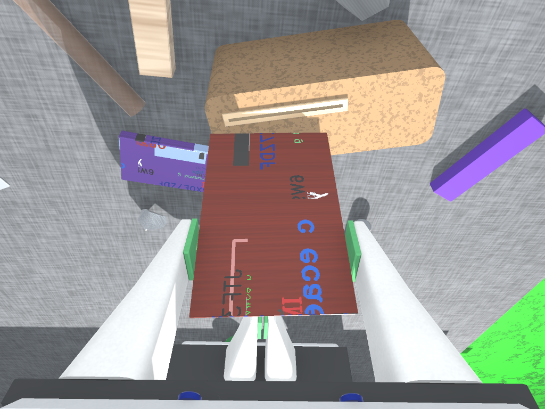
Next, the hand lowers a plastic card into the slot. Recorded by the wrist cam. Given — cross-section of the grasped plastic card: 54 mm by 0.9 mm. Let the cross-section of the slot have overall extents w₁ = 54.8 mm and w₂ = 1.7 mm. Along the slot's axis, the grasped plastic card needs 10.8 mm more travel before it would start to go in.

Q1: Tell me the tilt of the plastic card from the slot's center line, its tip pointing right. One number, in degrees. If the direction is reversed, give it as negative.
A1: 0.8
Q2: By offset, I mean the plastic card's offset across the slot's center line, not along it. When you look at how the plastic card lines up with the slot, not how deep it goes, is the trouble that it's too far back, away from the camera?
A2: Yes
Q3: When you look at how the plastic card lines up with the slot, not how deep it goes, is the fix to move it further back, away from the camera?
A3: No
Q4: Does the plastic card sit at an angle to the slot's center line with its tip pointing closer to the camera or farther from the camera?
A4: Closer
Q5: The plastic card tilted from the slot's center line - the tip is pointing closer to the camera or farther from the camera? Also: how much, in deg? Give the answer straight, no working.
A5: 7.4° closer
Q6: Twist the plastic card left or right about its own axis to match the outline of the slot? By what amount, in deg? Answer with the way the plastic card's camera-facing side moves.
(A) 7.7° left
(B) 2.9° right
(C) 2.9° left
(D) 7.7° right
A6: A
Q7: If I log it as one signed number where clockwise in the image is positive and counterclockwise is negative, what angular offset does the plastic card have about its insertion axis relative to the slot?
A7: 7.7°
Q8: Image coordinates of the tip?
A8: (268, 133)
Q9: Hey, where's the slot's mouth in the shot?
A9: (285, 113)
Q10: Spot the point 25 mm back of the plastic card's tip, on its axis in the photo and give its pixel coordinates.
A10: (269, 173)
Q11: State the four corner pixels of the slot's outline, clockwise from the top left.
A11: (229, 118), (341, 104), (341, 107), (230, 121)
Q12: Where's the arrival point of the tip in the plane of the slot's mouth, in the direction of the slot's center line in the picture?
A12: (268, 120)
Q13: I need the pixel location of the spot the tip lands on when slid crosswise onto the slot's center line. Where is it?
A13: (286, 125)
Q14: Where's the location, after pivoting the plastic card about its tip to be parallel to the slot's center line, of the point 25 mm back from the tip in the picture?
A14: (270, 168)
